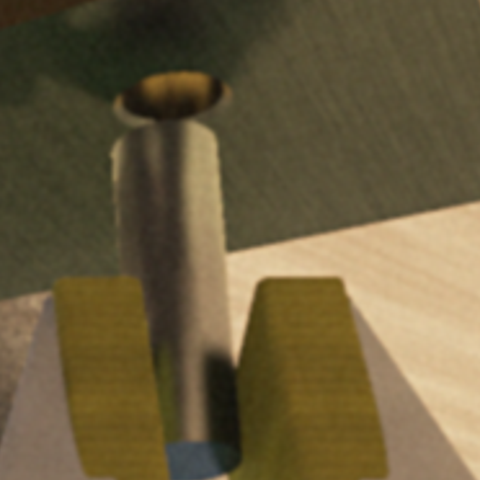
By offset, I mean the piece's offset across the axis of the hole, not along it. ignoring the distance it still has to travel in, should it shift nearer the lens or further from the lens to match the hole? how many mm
further from the lens, 3 mm
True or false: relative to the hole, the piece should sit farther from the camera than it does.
True
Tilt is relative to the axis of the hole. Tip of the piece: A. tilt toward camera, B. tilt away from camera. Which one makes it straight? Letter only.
A
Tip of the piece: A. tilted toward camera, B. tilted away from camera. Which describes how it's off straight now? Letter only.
B
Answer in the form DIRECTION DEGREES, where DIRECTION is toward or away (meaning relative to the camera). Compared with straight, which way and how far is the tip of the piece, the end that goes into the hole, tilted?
away 6
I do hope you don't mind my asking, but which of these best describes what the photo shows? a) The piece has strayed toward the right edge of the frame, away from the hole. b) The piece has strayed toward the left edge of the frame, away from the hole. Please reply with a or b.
b
